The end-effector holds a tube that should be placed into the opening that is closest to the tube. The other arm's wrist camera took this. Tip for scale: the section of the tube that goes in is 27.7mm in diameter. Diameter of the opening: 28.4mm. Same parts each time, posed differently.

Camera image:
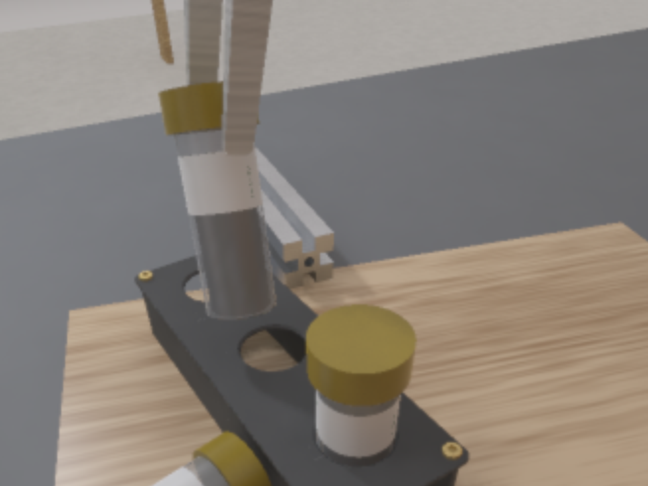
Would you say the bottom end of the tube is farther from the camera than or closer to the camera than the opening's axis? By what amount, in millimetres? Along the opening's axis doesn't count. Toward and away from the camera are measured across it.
farther, 1.4 mm

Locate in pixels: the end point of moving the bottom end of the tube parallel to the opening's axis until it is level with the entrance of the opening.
[246, 347]

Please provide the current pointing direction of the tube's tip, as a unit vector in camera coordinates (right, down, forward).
[0.12, 0.92, 0.38]

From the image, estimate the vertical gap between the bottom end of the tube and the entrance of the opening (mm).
19.0 mm

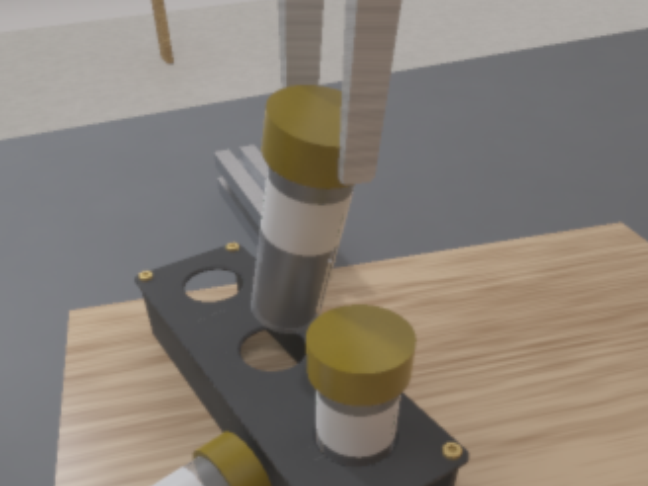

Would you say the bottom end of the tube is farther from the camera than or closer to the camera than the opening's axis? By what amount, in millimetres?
closer, 1.5 mm

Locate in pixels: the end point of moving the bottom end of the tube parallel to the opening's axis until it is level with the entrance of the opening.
[287, 348]

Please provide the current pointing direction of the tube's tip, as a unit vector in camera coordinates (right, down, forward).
[-0.15, 0.60, 0.78]

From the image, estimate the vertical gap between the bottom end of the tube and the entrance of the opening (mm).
20.1 mm
